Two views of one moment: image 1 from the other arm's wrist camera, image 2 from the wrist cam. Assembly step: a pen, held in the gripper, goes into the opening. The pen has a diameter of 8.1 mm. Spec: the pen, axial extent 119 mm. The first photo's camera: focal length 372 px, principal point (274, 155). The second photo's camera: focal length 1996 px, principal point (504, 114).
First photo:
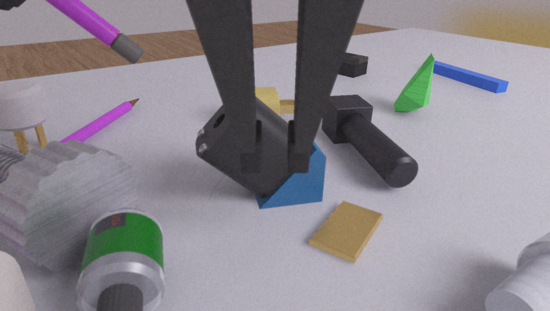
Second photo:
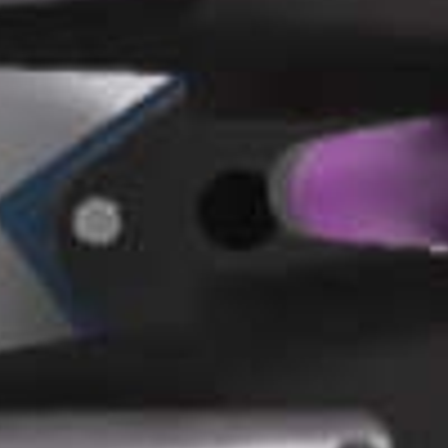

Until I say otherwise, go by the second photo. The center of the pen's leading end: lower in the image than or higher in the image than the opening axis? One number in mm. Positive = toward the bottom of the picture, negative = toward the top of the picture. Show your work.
Leading end at (314, 189), opening at (239, 210)
Gap along the axis ≈ 44.6 mm
Pushed straight in, it lands at (237, 194)
Its miss has a component of 16.3 px toward the top of the picture
Scale that way ≈ 9.56 px/mm
Offset = 16.3 / 9.56 = 1.7 mm
Answer: -1.7
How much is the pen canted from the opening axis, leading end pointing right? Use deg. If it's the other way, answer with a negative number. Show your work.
Leading end at (314, 189)
30 mm back along its center line: (393, 184)
If it were straight, that would be at (393, 184)
The difference has a component of 0.0 px right
At about 14.19 px/mm, that's 0.0 / 14.19 = 0.0 mm
Its rear end leans asin(0.0 / 30) = 0° that way
Answer: 0
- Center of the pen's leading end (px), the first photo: (139, 57)
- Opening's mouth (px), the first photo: (219, 120)
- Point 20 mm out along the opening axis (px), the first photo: (185, 95)
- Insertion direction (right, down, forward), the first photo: [0.71, 0.53, 0.47]
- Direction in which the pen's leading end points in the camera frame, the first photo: [0.71, 0.53, 0.47]
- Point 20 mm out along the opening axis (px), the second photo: (269, 210)
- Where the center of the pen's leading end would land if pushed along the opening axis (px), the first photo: (220, 118)
